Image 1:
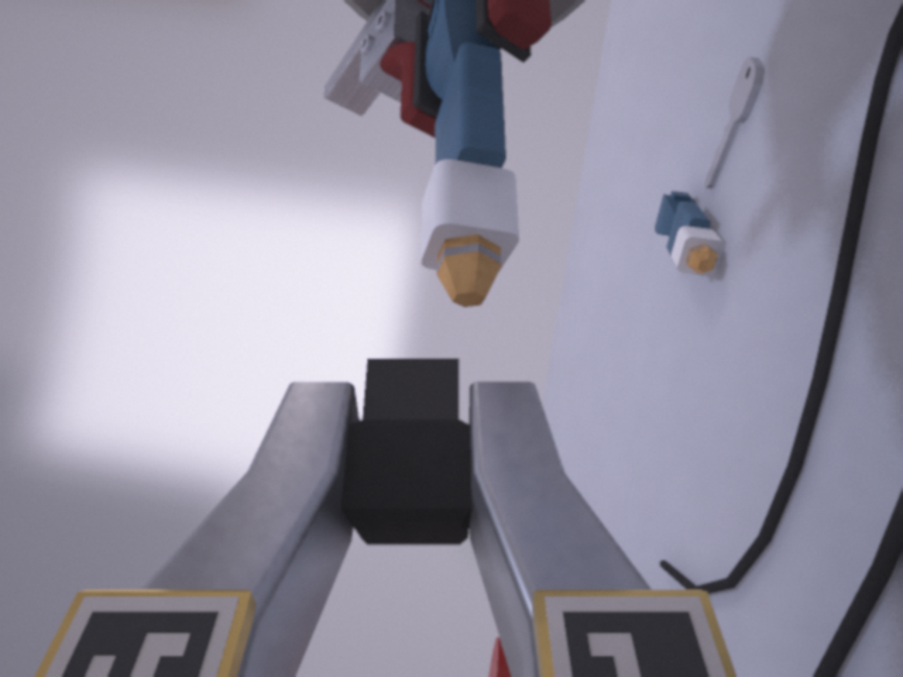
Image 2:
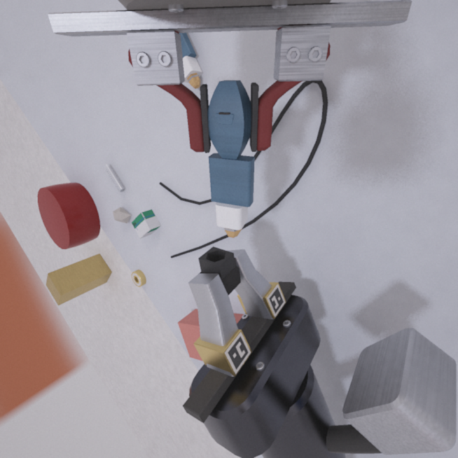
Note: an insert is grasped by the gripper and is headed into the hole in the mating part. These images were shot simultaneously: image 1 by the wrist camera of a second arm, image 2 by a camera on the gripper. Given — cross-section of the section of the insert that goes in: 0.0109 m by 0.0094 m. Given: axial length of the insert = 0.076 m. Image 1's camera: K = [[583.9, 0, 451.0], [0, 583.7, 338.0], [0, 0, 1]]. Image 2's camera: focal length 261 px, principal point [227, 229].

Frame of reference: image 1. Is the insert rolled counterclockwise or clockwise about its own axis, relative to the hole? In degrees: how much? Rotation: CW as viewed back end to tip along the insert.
Counterclockwise, 14°
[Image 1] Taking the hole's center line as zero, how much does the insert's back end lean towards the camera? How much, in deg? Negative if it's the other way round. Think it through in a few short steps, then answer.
Tip at [469, 299]
50 mm back along its center line: [466, 72]
If it were straight, that would be at [465, 95]
The difference has a component of 24.4 px towards the camera
At about 4.42 px/mm, that's 24.4 / 4.42 = 5.5 mm
Its back end leans asin(5.5 / 50) = 6° that way, so its tip points away from the camera
Final answer: 6
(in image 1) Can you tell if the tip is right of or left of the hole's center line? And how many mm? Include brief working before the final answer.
Tip at [469, 299], hole at [415, 380]
Gap along the axis ≈ 10.9 mm
Pushed straight in, it lands at [470, 359]
Its miss has a component of 54.3 px right
Scale that way ≈ 6.4 px/mm
Offset = 54.3 / 6.4 = 8.5 mm
Final answer: Right, 8.5 mm
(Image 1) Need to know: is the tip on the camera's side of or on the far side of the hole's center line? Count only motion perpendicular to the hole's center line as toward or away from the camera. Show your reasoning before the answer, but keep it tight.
Image 1: tip at [469, 299], hole at [415, 380]
Image 2: tip at [232, 235], hole at [216, 255]
Let g be the gap along the axis, d the offset away from image 1's camera, and s the offset to the right in image 1
s ≈ 8.5 mm
In image 1 it looks 13.2 mm out along the axis: 0.9 g - 0.44 d + 0.02 s = 13.2
In image 2 it looks 9.7 mm out along the axis: 0.83 g + 0.38 d + 0.41 s = 9.7
Solving: g = 10.9 mm, d = -7.4 mm
Final answer: Camera's side
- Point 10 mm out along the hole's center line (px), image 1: [417, 327]
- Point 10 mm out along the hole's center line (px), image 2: [213, 240]
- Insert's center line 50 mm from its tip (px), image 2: [231, 145]
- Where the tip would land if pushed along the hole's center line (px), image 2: [234, 251]
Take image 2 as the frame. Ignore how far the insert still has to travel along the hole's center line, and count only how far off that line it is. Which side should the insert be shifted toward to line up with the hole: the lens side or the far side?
the lens side
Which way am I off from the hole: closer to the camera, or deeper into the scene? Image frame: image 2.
Deeper into the scene.
